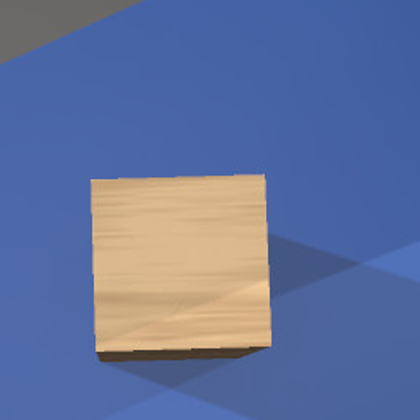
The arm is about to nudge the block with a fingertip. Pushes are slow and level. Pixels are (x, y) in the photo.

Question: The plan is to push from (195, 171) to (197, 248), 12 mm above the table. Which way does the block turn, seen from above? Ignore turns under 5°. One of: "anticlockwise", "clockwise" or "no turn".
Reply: clockwise
